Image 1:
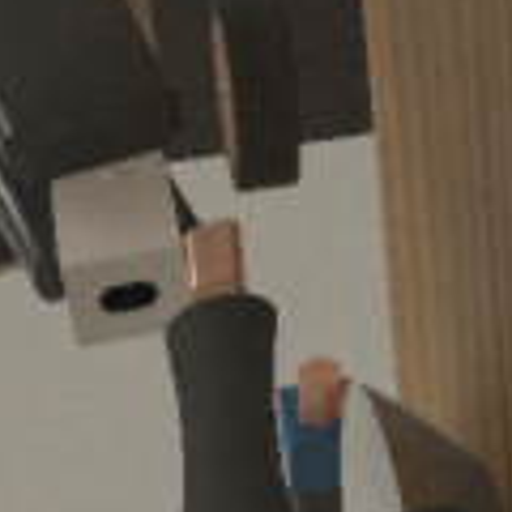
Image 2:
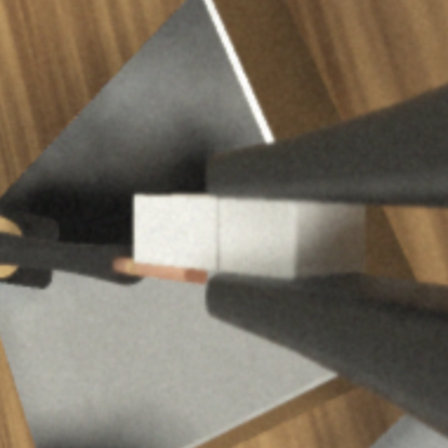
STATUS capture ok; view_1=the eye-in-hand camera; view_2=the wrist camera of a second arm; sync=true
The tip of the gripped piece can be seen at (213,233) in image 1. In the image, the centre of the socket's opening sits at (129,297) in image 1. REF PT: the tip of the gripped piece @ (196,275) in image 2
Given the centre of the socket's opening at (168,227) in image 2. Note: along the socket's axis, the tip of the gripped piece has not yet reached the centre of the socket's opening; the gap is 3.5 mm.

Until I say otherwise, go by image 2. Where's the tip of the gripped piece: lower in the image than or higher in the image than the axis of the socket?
Lower

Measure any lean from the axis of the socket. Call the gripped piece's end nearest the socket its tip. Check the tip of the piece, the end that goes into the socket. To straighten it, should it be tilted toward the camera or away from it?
Toward the camera

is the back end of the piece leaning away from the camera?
no

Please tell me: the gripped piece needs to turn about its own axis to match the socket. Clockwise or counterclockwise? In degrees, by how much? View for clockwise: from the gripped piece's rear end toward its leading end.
Clockwise, 10°

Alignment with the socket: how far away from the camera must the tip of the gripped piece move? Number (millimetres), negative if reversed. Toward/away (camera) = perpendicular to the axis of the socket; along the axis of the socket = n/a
-7.8

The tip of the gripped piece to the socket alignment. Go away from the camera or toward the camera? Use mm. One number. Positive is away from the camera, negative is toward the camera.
-7.8

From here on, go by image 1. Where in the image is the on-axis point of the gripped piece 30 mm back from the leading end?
(233,479)

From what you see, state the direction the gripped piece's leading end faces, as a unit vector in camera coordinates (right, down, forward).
[0.00, -0.66, 0.75]

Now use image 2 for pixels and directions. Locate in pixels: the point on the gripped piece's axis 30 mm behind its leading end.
(41,254)

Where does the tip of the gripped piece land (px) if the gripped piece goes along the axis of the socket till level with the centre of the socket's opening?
(216,277)

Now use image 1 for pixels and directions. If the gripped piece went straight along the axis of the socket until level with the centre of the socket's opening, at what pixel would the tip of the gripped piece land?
(207,211)
